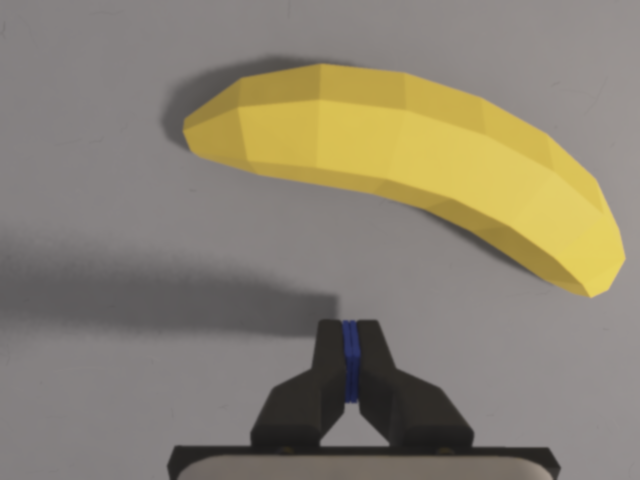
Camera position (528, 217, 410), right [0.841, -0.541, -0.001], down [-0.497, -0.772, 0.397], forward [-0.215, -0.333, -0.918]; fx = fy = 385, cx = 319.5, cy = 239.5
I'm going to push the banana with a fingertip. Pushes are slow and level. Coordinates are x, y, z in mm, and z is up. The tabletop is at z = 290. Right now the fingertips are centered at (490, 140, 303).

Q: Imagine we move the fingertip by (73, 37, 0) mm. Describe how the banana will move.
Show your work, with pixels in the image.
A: The push goes from (347, 342) to (510, 131).
In the image, it goes mostly up.
The center of mass is at (440, 172).
The push's line passes right of the center of mass.
Pushing up, right of the center of mass, turns it counterclockwise.
Answer: It slides, and turns counterclockwise by about 20° (seen from above).

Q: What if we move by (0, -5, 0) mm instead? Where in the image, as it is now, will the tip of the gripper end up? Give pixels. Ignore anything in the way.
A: (354, 352)
